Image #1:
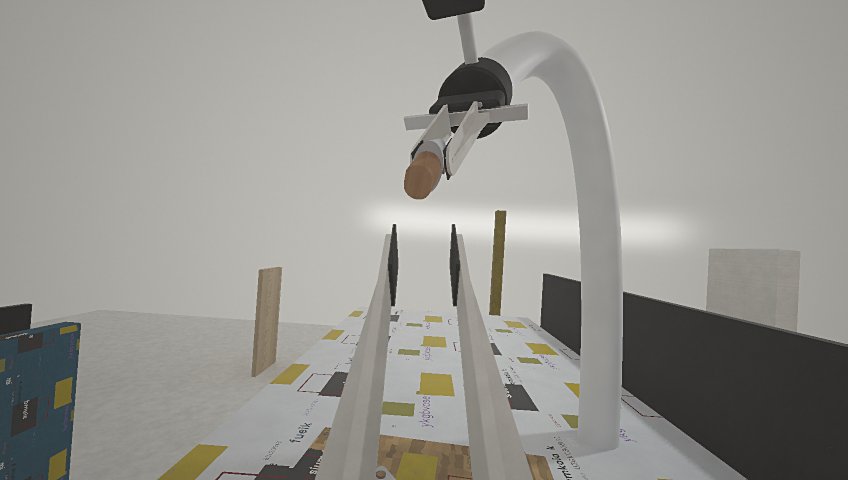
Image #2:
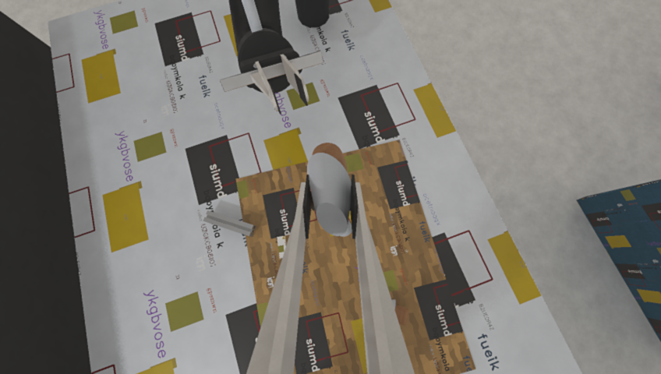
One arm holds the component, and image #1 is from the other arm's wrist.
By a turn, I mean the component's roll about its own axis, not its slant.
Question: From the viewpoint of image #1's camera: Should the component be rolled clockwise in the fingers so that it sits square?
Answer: no
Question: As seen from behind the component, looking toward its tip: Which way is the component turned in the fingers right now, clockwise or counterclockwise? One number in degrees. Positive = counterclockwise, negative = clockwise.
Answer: 21.0
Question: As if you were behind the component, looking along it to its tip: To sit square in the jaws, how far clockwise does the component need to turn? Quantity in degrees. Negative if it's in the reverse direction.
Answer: 21.0
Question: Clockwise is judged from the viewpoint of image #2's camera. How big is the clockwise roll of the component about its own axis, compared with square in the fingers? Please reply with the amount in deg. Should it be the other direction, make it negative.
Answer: -21.0
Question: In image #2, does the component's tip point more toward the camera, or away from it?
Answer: away
